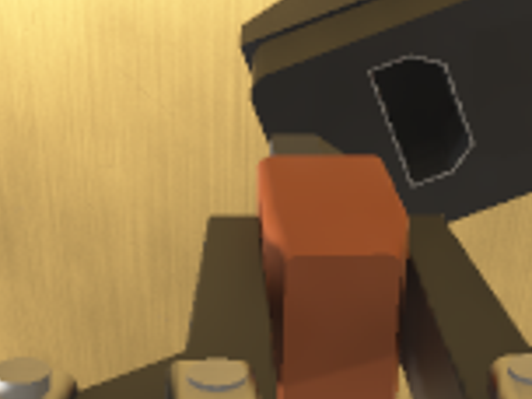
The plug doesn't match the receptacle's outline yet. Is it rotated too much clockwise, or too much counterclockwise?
It's rotated too much clockwise.
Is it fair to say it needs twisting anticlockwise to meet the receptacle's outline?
Yes
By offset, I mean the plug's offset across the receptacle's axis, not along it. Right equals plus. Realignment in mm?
18.6 mm
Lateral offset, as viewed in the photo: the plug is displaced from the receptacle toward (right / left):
Left
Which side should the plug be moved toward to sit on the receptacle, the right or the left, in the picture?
right
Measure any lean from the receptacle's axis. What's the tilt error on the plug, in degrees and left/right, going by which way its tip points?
4° left
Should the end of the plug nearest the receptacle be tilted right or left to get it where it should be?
right
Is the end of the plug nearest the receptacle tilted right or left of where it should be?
left
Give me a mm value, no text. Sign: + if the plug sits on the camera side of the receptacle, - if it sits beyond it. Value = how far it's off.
-1.3
